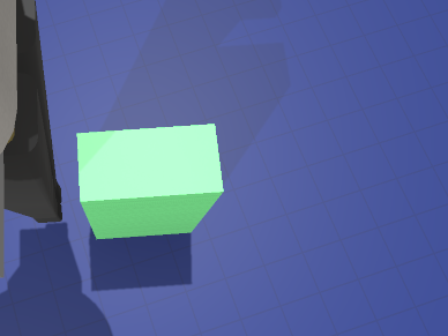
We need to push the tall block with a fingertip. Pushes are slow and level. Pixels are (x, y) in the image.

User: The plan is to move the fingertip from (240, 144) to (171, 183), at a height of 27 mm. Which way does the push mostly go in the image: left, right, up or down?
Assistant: left

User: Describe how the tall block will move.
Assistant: It slides along with almost no turn.
